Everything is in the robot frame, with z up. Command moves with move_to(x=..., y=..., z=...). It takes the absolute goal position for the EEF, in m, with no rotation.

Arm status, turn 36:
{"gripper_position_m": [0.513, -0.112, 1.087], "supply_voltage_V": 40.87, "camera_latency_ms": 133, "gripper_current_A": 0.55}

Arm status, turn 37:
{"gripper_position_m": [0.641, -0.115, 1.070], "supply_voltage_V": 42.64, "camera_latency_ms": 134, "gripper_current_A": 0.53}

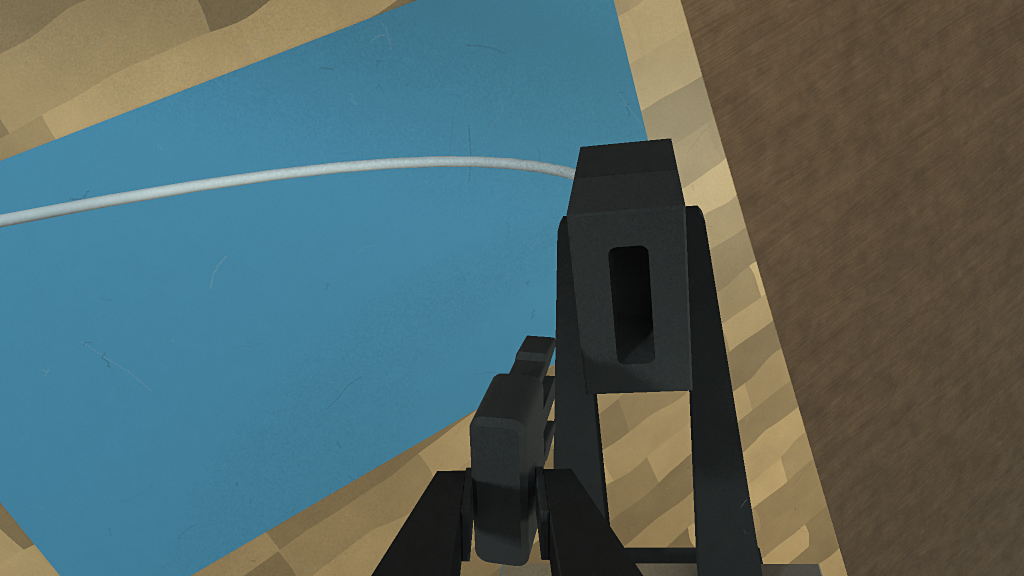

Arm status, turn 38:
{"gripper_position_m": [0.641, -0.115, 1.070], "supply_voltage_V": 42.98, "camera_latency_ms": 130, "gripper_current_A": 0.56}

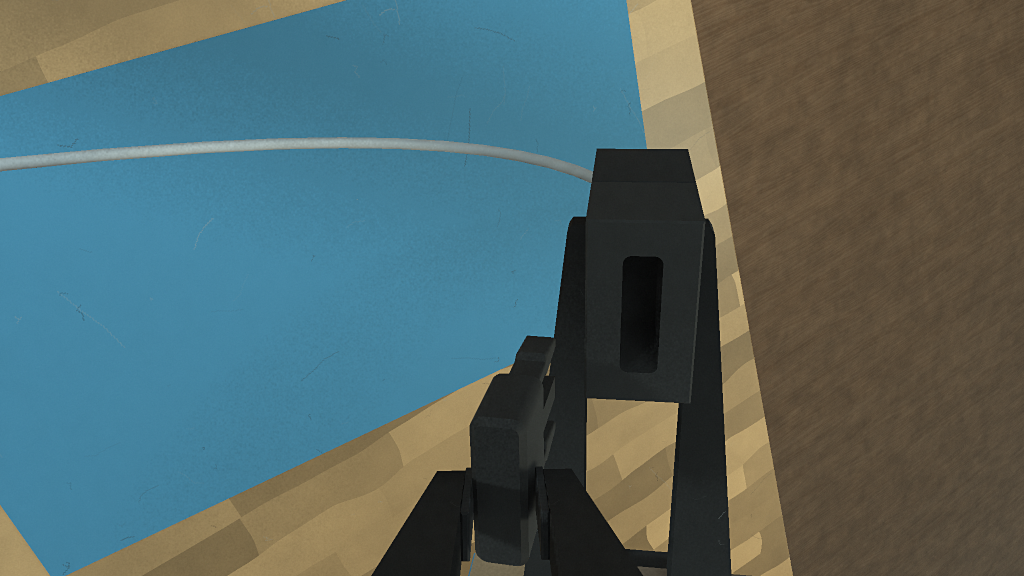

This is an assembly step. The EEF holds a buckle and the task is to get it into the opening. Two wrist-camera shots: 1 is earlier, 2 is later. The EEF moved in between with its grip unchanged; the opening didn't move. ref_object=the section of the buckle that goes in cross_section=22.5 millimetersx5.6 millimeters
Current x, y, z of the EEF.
[0.641, -0.115, 1.070]
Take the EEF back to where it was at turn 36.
move_to(x=0.513, y=-0.112, z=1.087)
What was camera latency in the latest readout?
130 ms
